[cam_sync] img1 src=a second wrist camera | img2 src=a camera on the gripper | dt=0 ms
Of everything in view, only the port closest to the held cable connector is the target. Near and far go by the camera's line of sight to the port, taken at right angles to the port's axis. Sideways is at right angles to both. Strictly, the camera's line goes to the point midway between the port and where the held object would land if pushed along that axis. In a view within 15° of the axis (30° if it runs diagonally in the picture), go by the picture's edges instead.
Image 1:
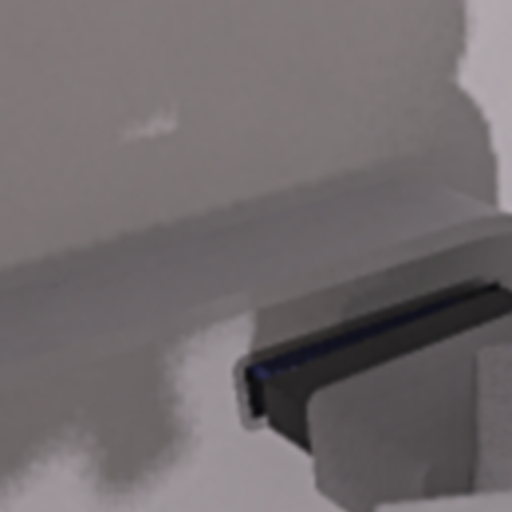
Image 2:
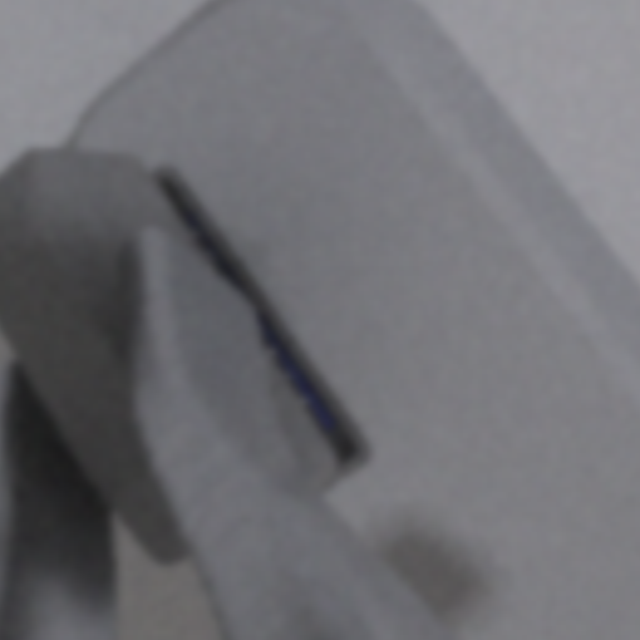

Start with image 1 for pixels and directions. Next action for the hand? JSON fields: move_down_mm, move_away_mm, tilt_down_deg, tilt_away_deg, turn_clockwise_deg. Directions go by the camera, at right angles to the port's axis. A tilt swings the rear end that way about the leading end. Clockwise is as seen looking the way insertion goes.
{"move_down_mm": 0.0, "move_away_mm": 0.0, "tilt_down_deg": 0, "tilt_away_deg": -5, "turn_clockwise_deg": 0}
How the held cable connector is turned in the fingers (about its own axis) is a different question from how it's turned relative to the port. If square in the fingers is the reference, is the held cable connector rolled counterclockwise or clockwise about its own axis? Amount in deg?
Clockwise, 5°
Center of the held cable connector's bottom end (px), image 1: (390, 353)
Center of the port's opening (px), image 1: (380, 347)
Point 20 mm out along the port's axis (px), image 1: (488, 407)
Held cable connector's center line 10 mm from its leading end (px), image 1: (449, 386)
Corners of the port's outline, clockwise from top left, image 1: (242, 366), (500, 279), (505, 330), (251, 421)
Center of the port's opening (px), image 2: (238, 327)
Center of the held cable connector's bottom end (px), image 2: (230, 331)
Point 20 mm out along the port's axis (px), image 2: (151, 362)
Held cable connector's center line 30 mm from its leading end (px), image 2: (92, 352)
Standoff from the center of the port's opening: 2.1 mm
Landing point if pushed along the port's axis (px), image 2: (238, 328)
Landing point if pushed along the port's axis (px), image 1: (380, 347)
